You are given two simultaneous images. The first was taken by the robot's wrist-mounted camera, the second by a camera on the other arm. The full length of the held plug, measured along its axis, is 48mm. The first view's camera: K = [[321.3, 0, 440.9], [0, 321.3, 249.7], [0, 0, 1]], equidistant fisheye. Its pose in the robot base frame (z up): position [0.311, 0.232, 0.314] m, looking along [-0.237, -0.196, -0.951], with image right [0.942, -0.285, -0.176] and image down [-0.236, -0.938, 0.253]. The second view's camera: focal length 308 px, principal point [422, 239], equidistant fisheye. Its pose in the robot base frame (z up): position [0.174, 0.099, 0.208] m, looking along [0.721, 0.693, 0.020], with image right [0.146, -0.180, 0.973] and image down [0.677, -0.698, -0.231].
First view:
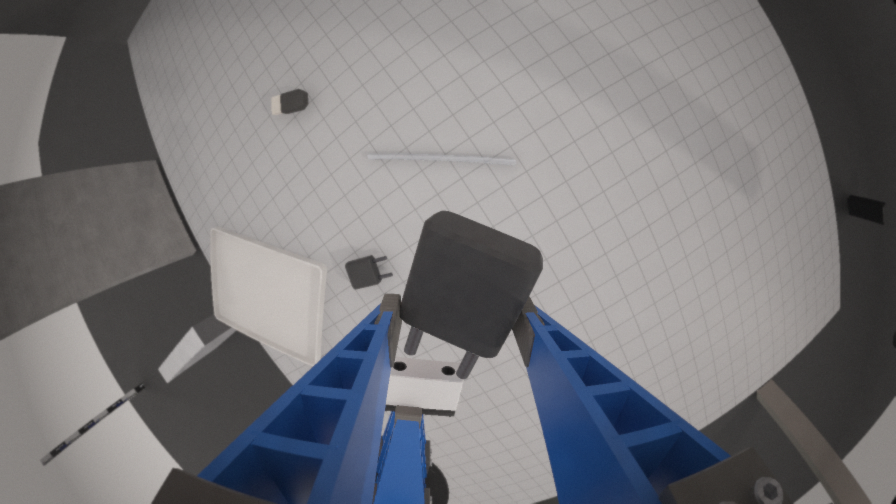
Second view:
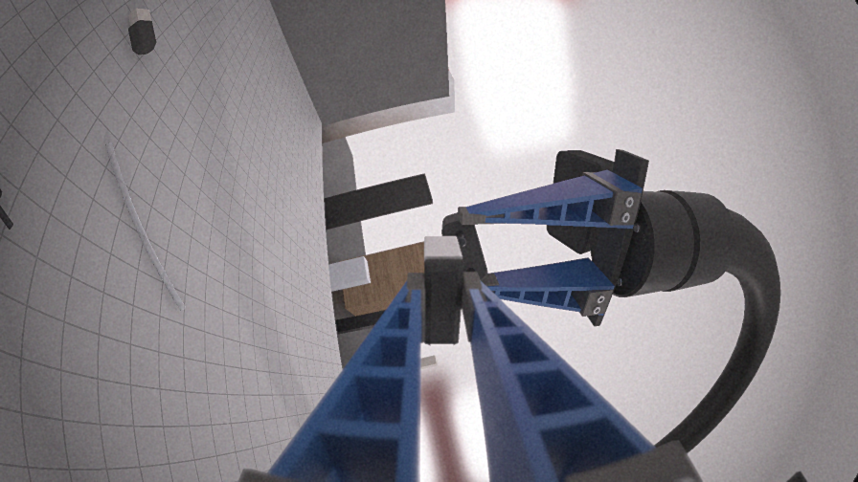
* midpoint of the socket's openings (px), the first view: [424, 368]
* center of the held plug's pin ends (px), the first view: [435, 363]
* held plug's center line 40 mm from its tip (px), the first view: [477, 262]
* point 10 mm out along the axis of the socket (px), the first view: [426, 349]
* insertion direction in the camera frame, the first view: [-0.13, 0.92, 0.37]
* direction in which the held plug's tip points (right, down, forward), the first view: [-0.29, 0.86, 0.43]
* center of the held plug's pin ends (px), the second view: [467, 263]
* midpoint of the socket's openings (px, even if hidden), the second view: [439, 274]
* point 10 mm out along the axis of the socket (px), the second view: [438, 262]
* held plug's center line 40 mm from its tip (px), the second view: [462, 242]
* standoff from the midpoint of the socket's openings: 14.7 mm
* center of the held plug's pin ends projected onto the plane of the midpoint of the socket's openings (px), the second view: [472, 280]
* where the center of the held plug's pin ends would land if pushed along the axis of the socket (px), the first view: [430, 392]

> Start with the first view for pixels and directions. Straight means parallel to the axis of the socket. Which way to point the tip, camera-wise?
Toward the camera.

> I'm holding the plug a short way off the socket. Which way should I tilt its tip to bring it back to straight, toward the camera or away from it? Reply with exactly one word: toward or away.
toward

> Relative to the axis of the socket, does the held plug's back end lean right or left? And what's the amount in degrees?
right, 9.2°

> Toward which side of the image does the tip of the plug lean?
Left

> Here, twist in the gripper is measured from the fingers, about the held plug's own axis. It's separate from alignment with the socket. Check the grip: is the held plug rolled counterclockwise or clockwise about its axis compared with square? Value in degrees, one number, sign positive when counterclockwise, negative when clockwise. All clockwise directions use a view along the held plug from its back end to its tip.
-18.5

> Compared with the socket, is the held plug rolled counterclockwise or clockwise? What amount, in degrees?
clockwise, 18.4°

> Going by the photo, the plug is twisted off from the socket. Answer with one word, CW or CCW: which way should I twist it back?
CCW

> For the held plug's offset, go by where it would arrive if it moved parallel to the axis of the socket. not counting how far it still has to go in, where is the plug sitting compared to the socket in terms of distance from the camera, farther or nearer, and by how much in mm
nearer, 12.3 mm

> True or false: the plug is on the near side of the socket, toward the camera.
True
